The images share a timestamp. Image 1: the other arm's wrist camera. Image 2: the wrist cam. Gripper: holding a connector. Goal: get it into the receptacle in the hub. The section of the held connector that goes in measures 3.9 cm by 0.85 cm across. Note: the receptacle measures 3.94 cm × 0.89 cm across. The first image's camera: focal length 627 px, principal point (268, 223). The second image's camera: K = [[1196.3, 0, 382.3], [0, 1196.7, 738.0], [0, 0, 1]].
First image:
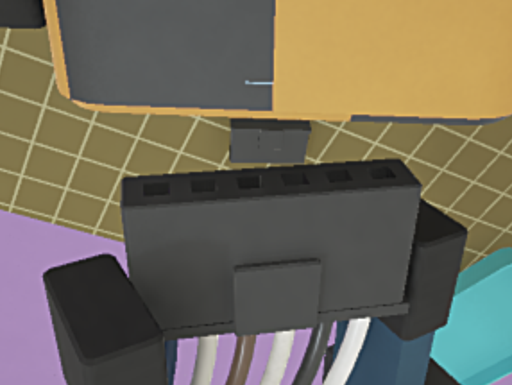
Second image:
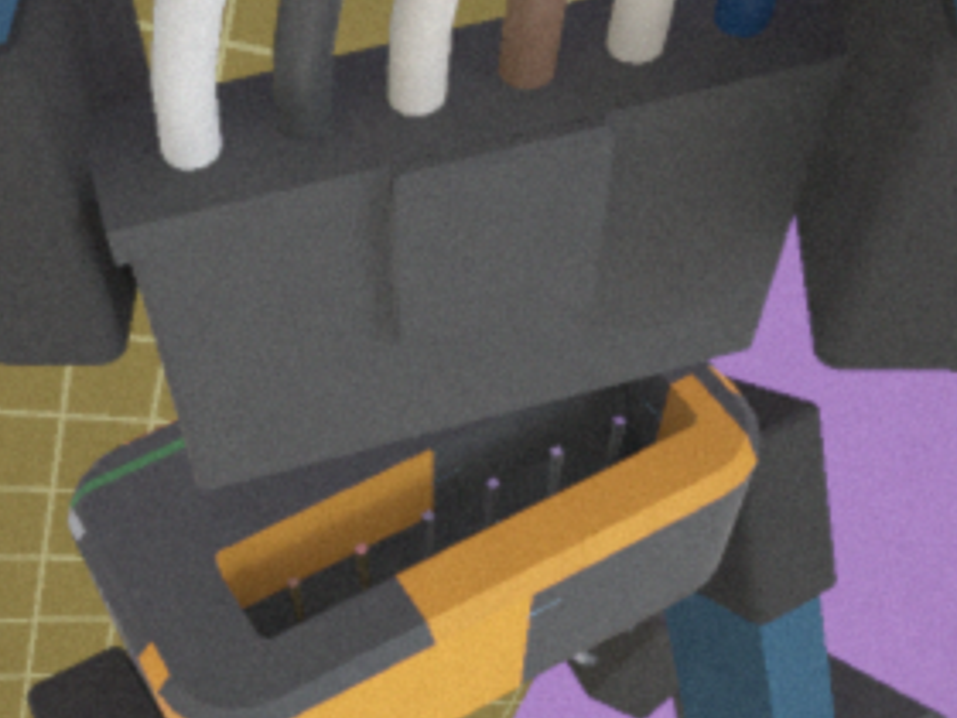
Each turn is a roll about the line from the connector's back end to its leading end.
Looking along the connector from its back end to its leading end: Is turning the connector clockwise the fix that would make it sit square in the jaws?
yes
